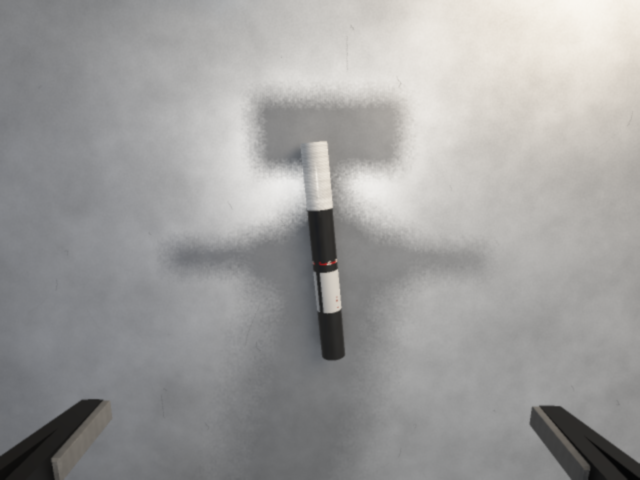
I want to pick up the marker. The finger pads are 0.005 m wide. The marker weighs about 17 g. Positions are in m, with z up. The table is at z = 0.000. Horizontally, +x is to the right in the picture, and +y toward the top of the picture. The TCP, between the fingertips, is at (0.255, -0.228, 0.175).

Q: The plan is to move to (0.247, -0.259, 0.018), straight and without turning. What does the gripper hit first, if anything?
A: Nothing
